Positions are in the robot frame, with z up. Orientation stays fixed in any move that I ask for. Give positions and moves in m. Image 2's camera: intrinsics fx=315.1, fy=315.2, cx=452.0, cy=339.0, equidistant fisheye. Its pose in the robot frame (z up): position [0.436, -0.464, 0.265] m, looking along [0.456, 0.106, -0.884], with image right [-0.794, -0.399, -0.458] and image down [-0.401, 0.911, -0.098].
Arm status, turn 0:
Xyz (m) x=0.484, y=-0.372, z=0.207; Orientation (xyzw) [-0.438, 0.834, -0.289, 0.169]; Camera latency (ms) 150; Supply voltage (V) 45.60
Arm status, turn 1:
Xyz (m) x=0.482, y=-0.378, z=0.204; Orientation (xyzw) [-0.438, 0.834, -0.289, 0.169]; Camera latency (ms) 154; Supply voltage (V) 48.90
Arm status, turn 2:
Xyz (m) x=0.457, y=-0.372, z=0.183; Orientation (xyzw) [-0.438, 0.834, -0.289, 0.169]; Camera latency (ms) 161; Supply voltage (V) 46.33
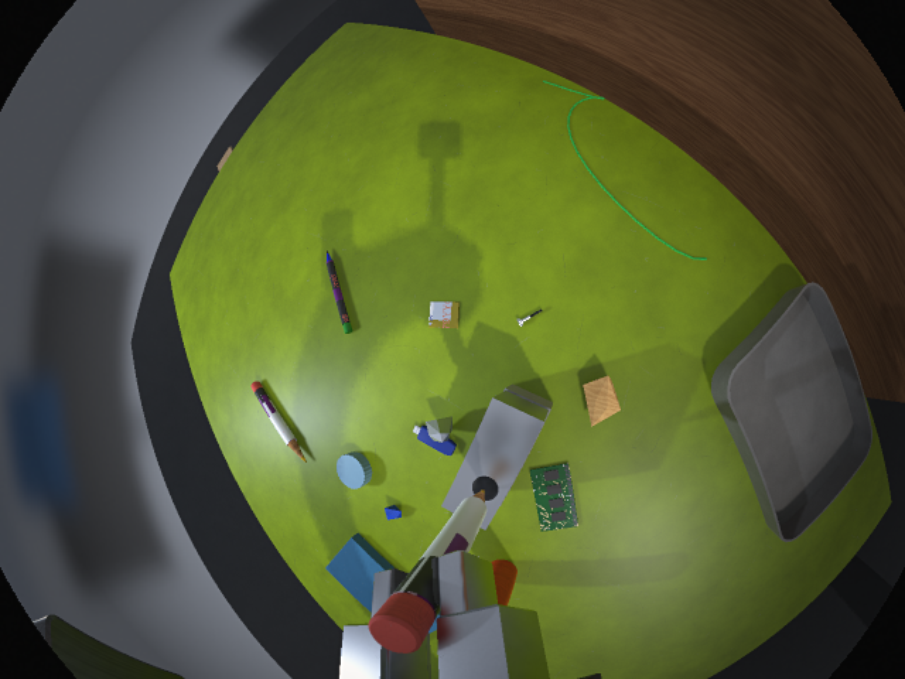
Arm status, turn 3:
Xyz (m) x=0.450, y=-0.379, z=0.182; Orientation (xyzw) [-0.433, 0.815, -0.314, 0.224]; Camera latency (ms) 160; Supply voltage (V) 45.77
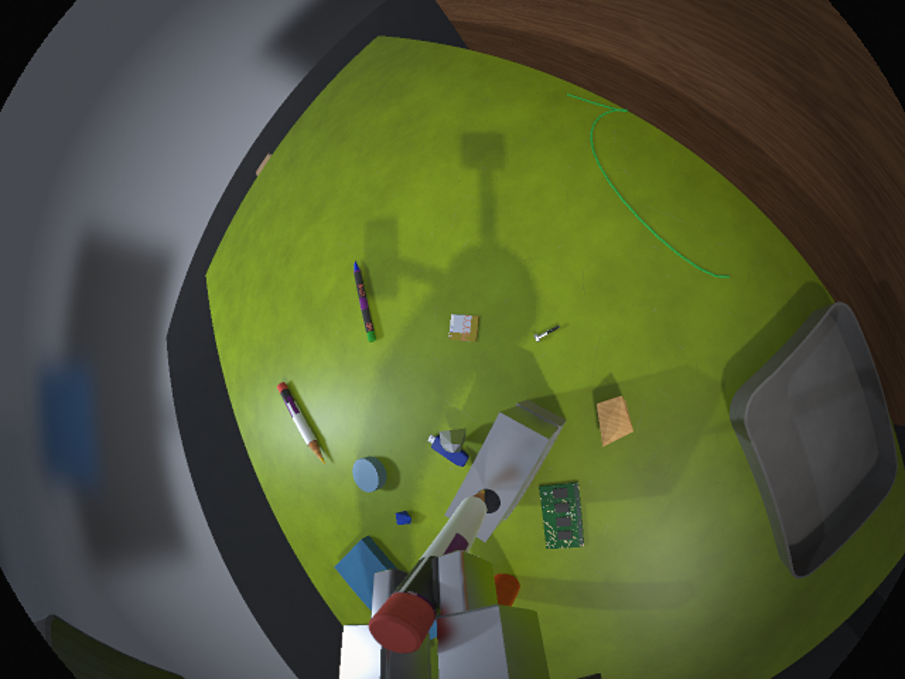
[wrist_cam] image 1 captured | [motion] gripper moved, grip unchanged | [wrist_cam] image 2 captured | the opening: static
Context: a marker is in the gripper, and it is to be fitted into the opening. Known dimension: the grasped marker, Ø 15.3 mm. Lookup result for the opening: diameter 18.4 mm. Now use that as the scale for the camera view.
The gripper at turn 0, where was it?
x=0.484, y=-0.372, z=0.207
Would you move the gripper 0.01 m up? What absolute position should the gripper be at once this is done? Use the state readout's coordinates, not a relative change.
x=0.450, y=-0.379, z=0.192
